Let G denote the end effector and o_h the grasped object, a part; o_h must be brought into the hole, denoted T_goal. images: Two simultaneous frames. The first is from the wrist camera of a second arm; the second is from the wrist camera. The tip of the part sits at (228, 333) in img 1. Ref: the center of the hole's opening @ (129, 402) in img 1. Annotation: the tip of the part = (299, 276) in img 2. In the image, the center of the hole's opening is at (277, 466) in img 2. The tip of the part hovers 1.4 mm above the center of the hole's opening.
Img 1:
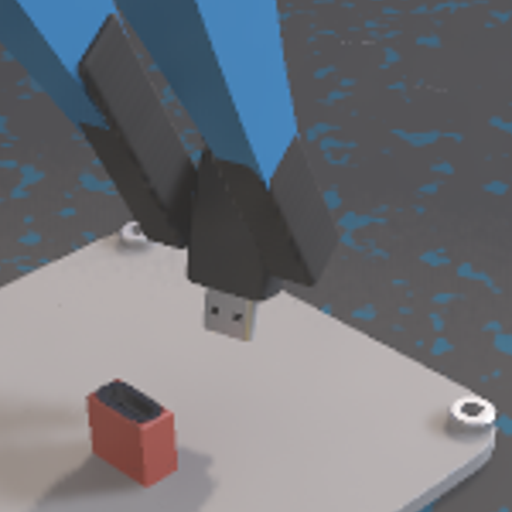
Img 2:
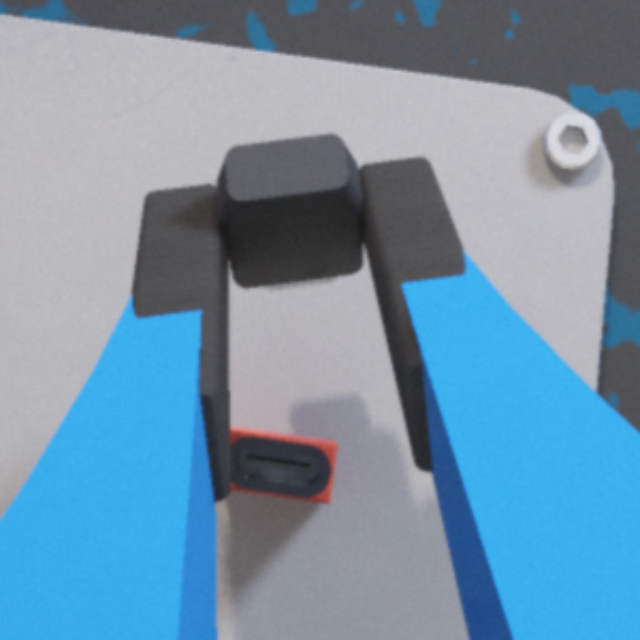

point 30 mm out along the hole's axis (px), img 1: (109, 209)
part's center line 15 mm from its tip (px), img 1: (239, 232)
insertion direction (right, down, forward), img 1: [0.03, 0.83, 0.55]
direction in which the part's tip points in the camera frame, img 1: [-0.11, 0.94, 0.33]
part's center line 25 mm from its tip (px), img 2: (288, 181)
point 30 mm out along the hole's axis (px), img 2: (270, 488)
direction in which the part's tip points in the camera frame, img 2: [0.01, 0.54, 0.84]
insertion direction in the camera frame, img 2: [-0.03, 0.28, 0.96]
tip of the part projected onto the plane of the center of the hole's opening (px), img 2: (299, 277)
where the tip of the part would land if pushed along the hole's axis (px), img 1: (229, 342)

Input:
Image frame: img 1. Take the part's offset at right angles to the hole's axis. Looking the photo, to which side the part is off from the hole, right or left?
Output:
Right

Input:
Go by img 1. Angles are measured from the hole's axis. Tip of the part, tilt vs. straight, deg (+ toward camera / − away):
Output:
13°

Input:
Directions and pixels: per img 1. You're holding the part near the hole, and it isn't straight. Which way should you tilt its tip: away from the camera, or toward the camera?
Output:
away

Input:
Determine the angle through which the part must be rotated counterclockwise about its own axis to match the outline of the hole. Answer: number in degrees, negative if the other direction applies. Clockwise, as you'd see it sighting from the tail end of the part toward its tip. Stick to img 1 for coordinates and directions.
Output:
-15

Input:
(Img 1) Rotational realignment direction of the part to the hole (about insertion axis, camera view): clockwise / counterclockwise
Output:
clockwise

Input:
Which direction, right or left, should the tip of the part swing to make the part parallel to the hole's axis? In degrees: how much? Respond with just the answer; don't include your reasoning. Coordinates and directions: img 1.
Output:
right, 9°

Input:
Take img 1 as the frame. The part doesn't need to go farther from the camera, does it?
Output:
No, it doesn't.

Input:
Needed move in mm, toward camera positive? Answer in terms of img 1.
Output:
12 mm
